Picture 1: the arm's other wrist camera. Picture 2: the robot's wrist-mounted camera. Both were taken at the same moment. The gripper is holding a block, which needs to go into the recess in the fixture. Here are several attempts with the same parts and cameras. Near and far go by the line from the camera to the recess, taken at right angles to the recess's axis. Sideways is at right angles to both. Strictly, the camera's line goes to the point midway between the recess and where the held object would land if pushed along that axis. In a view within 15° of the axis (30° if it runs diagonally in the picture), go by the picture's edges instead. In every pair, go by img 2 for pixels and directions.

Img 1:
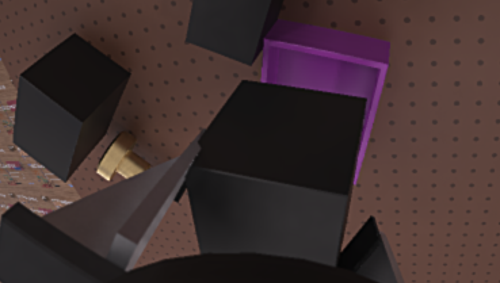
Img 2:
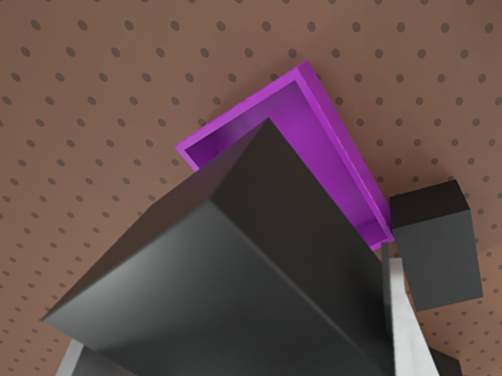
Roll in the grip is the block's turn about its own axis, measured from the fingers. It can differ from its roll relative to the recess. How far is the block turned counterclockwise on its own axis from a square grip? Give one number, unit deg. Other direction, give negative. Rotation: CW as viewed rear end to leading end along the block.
28.5

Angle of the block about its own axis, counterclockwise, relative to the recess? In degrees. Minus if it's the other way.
4.4

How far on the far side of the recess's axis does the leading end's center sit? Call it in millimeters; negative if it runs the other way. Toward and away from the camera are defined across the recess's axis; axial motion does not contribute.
1.6

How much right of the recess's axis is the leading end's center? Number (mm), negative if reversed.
2.4

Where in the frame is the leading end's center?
(284, 244)

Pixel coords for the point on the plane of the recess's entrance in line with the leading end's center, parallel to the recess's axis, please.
(299, 204)

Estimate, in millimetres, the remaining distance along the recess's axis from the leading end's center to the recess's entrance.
28.5 mm

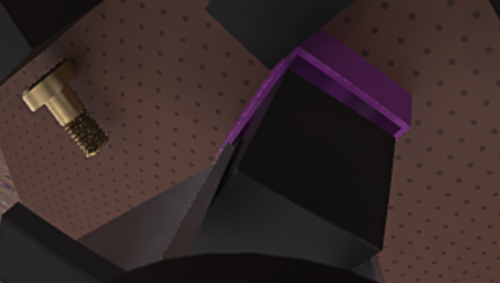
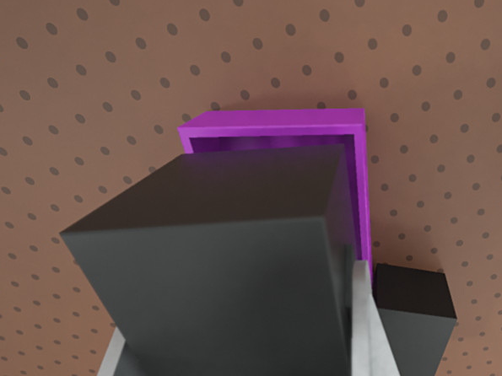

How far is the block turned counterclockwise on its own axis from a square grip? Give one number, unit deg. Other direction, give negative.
0.0

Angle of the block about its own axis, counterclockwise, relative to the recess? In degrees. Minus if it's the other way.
2.3

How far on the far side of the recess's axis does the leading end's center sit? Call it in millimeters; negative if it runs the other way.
0.4

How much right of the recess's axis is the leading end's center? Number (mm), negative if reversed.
0.2

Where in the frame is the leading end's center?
(287, 248)

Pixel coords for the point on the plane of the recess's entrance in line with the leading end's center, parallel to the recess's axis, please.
(291, 237)

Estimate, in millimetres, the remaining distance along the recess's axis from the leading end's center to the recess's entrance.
6.6 mm

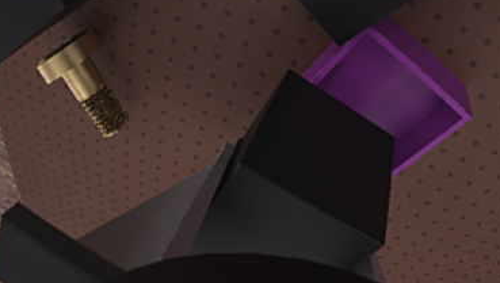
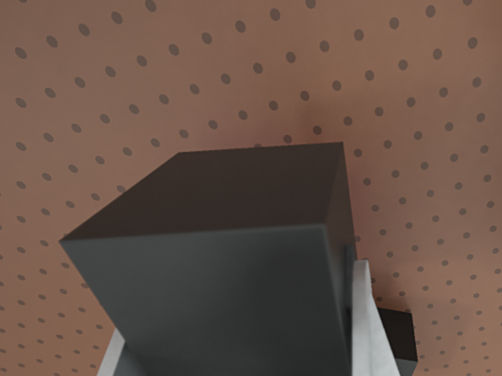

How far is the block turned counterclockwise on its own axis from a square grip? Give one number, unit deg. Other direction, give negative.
0.0

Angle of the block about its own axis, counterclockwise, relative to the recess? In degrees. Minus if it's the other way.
5.5

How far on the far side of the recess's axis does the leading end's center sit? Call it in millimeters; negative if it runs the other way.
-22.0

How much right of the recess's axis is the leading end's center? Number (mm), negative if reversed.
1.1

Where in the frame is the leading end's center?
(286, 245)

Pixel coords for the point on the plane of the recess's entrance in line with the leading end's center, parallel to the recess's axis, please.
(290, 235)

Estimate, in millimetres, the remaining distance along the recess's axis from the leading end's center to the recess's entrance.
6.5 mm

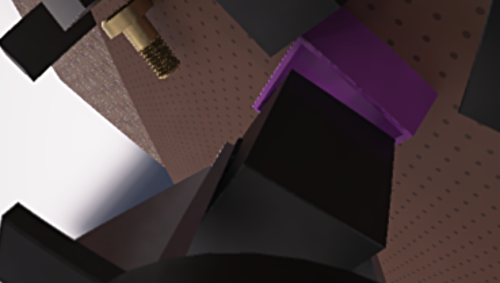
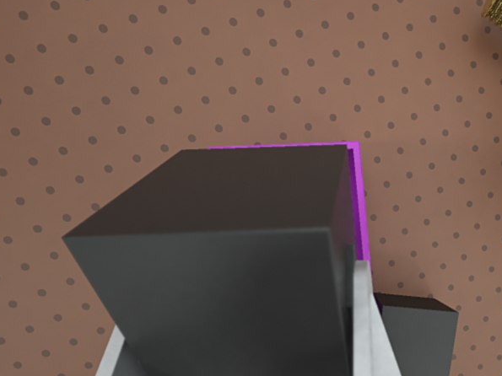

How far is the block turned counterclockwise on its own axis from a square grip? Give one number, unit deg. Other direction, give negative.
-1.6

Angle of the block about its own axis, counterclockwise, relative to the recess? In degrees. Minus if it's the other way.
-0.1

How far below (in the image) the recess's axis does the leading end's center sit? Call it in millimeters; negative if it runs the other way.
0.3

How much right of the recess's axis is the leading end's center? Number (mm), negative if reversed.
-2.6

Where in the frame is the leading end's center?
(286, 245)

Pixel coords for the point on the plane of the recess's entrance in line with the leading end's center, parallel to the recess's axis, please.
(290, 243)

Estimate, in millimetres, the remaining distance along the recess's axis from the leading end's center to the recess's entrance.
16.6 mm

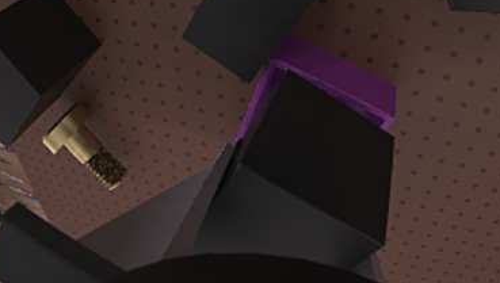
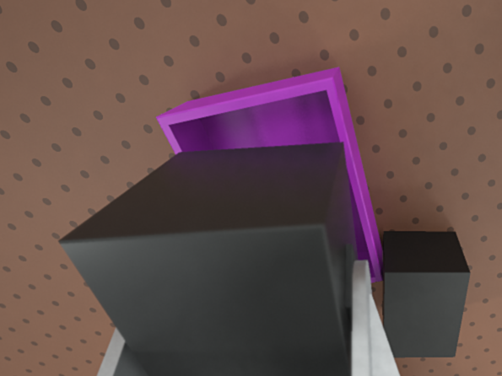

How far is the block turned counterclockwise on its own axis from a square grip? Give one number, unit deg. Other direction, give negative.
0.0

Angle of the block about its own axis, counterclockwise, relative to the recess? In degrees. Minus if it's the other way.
-7.8

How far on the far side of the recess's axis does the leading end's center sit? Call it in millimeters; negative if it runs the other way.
5.2

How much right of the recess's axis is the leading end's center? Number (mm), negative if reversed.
3.9

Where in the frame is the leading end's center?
(286, 245)

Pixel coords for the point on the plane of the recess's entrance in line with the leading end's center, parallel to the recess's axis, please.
(292, 230)

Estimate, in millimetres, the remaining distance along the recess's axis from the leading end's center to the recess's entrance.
10.2 mm

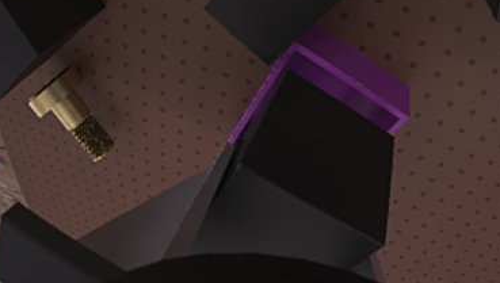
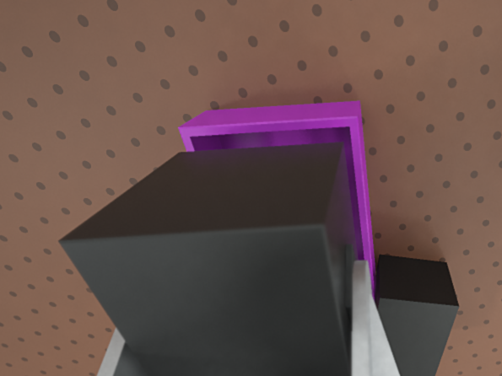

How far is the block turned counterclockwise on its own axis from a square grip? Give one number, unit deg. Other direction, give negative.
0.0

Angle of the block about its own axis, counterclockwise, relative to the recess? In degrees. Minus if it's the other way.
0.0

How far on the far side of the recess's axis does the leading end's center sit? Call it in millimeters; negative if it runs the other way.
0.0

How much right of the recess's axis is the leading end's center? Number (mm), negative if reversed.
0.0

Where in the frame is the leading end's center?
(286, 245)

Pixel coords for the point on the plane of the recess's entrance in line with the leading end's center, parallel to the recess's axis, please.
(292, 230)

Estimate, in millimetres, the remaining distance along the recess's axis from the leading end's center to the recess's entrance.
10.0 mm
